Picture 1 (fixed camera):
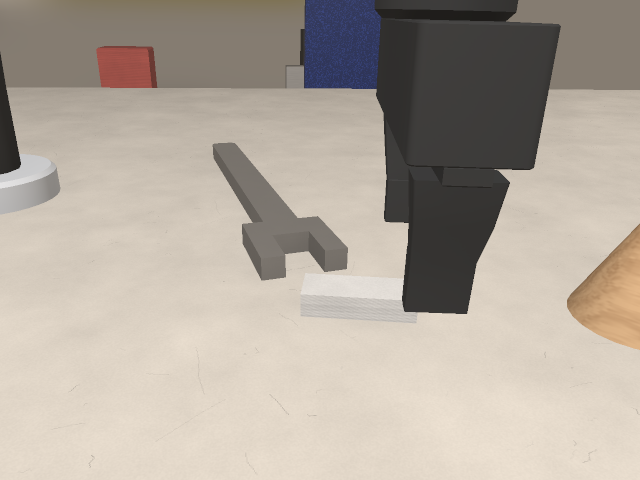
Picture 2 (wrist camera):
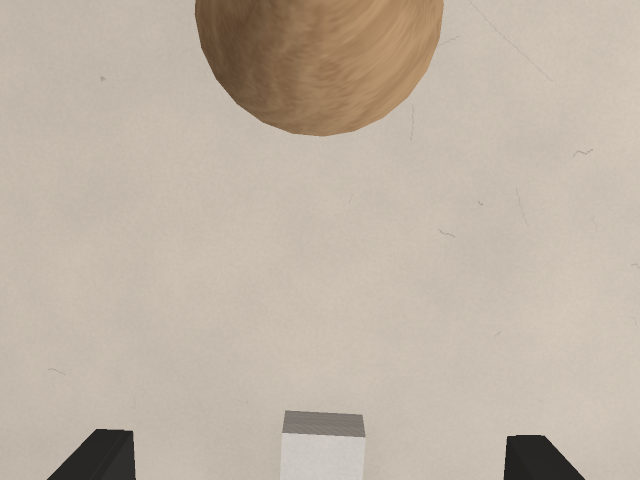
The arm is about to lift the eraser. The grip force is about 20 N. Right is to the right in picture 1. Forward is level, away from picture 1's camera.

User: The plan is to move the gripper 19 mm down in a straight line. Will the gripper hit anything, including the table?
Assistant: No
